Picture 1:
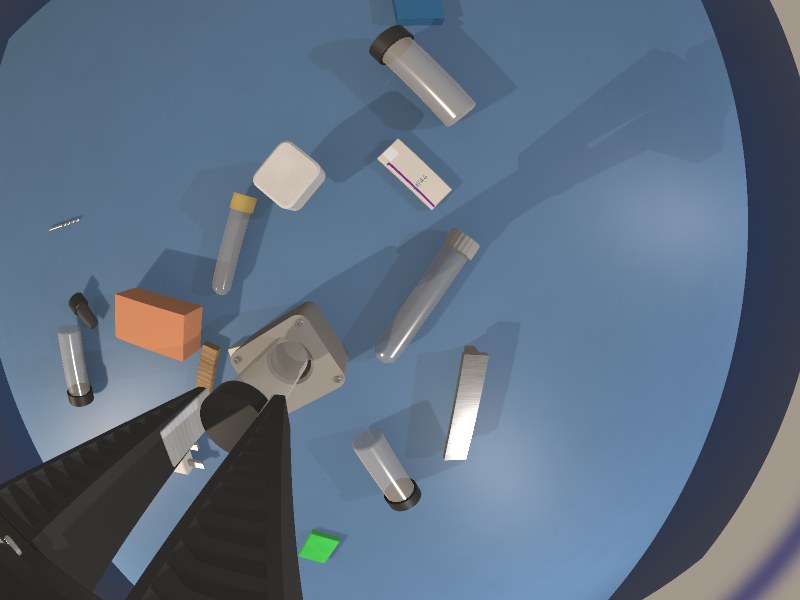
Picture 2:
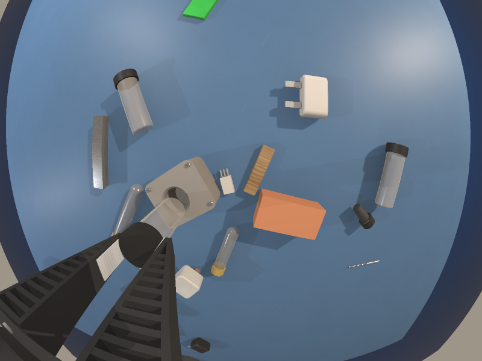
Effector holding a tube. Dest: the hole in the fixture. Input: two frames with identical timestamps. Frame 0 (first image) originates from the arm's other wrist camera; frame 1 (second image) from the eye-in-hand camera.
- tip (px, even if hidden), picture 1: (287, 356)
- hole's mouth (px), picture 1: (289, 362)
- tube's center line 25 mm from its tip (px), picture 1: (273, 374)
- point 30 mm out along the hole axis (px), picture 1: (277, 384)
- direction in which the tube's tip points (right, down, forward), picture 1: [-0.01, -0.21, 0.98]
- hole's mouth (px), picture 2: (175, 201)
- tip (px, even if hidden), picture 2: (172, 209)
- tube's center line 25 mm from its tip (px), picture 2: (164, 219)
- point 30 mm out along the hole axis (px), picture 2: (162, 212)
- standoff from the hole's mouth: 6.2 mm
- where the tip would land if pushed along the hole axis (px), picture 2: (175, 207)
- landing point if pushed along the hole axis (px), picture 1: (290, 352)

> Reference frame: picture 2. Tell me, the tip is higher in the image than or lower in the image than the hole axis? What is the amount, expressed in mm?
6.6 mm lower

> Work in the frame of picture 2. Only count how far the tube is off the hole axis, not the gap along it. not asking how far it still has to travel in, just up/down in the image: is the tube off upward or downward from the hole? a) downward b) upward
a

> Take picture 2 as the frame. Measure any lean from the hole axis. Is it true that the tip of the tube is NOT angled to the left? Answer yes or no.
no
